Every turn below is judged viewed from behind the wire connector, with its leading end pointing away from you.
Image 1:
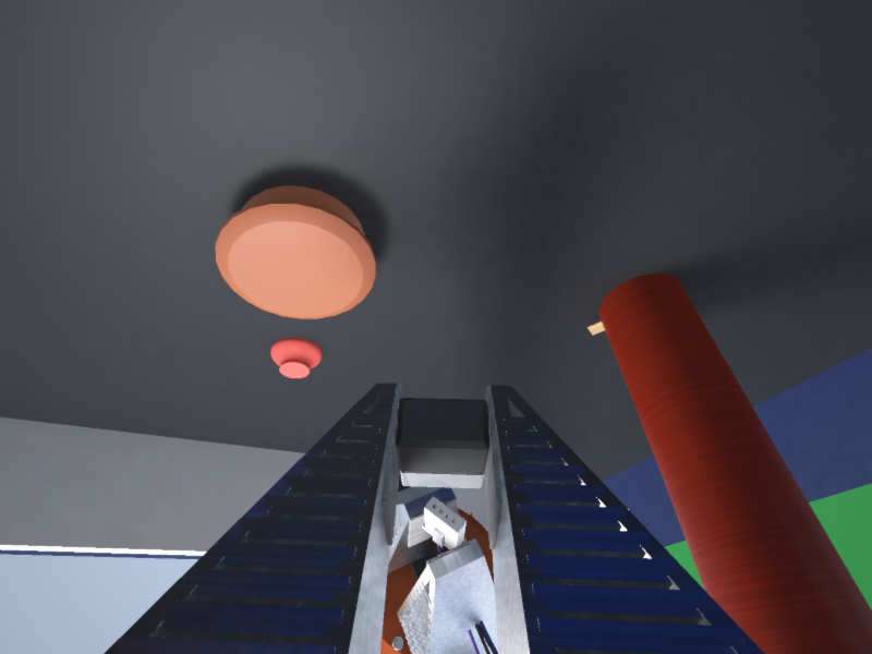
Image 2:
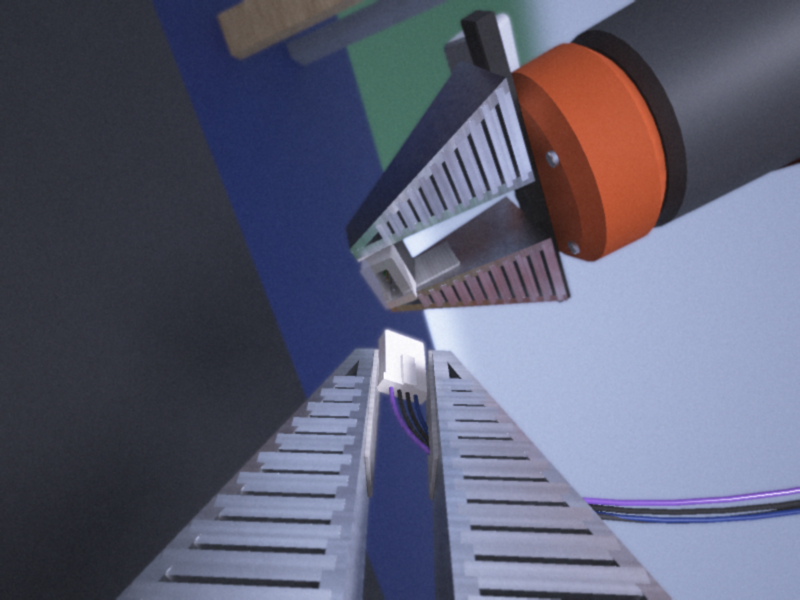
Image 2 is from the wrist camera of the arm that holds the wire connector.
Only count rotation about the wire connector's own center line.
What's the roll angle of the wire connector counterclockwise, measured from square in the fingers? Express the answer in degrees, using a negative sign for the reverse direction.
-28

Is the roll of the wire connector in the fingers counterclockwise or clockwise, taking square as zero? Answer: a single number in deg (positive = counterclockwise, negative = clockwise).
-28
